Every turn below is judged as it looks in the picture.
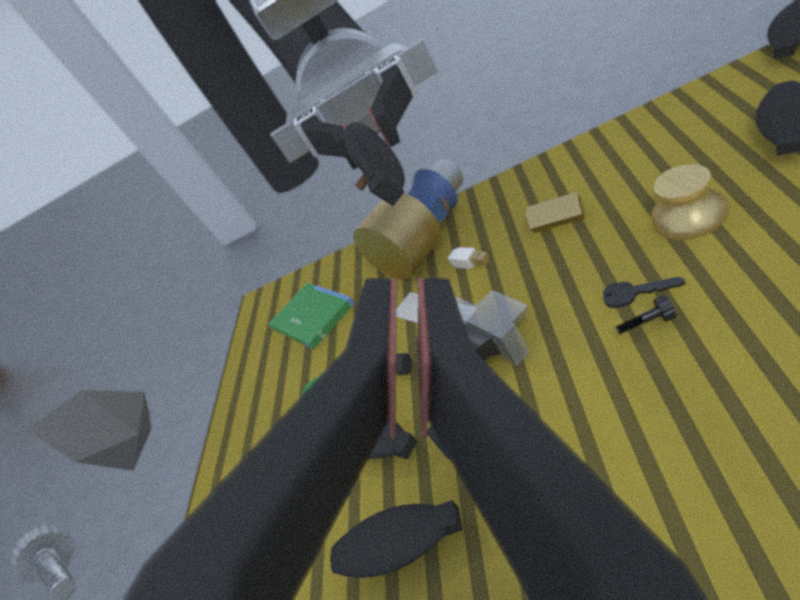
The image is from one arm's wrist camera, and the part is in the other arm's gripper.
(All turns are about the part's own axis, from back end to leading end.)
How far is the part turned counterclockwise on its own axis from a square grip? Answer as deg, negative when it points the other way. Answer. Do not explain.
24

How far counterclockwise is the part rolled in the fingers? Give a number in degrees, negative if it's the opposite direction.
24
